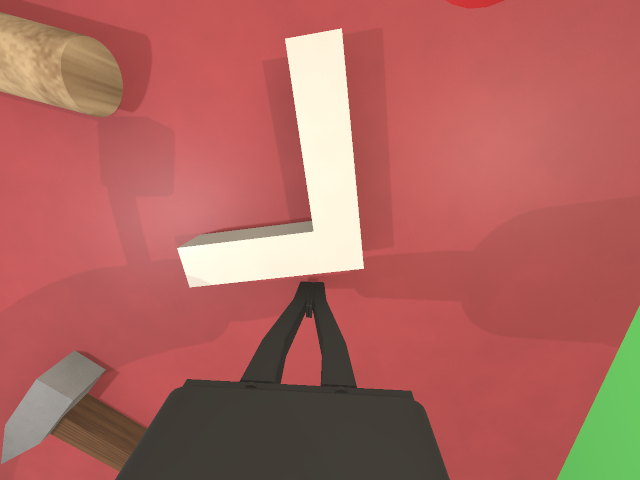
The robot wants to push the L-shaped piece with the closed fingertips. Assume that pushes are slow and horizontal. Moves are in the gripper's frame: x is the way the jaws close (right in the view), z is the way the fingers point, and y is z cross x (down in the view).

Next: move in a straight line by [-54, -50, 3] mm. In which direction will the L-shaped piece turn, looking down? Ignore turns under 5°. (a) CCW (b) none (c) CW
c
